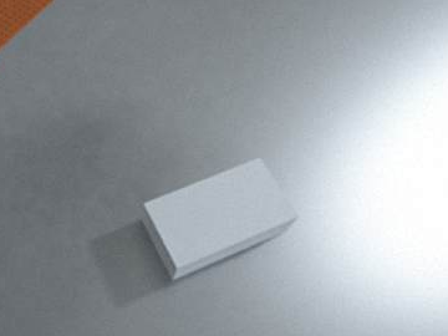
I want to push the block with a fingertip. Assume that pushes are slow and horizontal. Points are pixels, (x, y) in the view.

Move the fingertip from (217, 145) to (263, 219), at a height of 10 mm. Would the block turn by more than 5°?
Yes.

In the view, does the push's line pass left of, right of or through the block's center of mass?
Right of it

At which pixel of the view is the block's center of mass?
(216, 217)

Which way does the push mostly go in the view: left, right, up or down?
down
